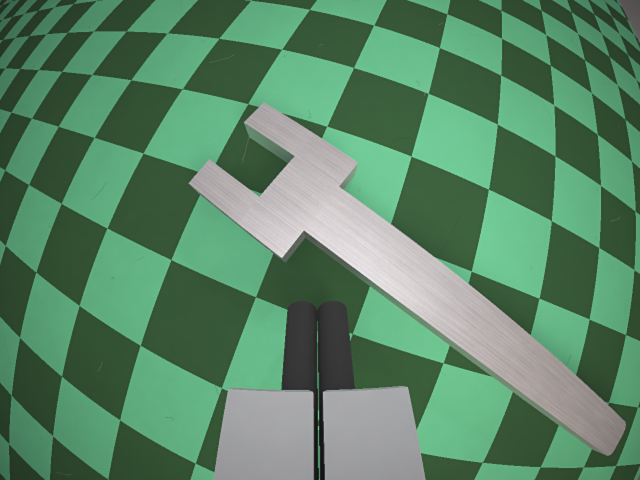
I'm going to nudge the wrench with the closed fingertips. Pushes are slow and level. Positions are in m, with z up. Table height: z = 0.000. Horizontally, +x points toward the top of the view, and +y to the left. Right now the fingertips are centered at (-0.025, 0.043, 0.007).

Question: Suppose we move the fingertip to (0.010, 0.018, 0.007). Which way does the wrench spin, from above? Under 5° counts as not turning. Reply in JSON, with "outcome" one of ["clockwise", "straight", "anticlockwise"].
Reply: {"outcome": "clockwise"}

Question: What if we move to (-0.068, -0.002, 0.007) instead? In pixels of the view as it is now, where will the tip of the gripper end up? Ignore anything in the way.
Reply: (442, 425)

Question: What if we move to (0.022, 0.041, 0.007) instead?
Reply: (322, 178)
